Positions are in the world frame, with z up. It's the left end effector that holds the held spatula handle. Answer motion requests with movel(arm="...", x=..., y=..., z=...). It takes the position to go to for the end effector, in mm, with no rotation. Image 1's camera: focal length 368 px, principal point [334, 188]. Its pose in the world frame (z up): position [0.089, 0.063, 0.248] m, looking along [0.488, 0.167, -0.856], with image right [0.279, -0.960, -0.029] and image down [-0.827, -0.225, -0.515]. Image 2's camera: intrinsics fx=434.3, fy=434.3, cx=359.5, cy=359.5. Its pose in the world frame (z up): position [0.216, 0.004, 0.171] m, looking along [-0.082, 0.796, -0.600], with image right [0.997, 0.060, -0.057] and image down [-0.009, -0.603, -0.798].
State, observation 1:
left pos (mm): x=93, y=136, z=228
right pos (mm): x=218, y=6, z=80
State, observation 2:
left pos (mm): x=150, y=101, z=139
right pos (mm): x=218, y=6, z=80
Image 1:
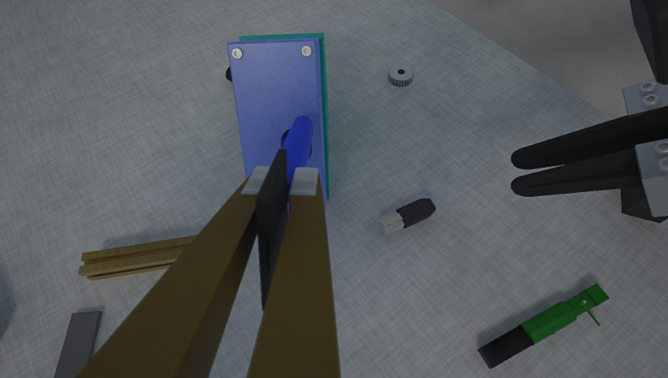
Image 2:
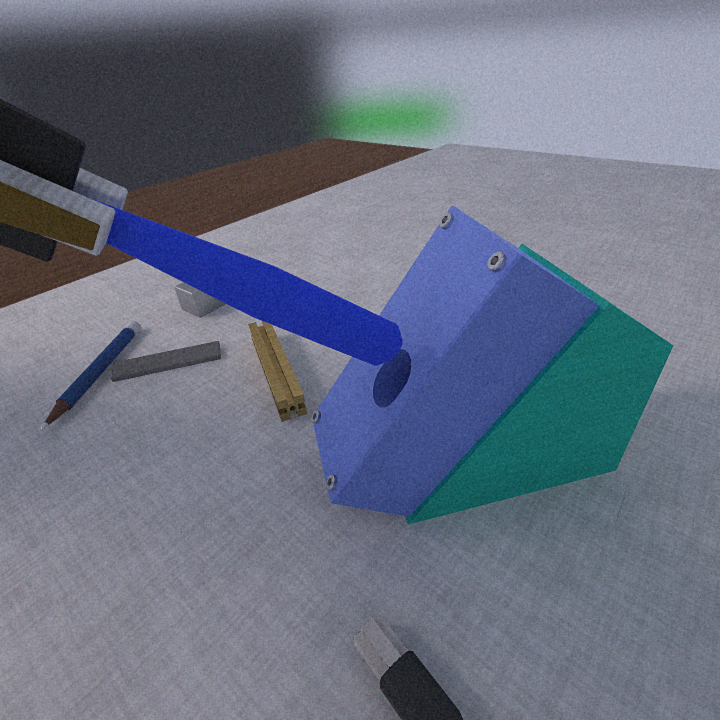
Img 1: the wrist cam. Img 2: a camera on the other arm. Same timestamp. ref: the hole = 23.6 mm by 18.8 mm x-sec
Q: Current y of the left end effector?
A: 101 mm
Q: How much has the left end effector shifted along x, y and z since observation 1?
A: x=57, y=-35, z=-89
